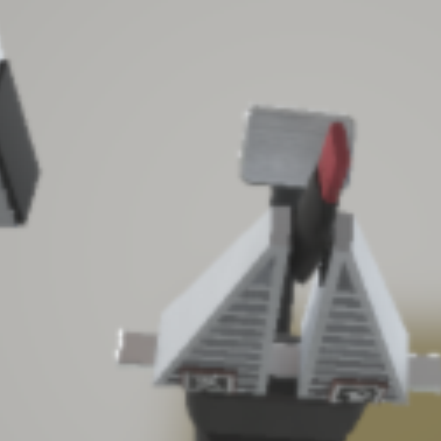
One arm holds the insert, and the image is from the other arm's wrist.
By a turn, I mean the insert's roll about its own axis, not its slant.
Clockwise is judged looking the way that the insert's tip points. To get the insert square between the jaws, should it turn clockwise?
no
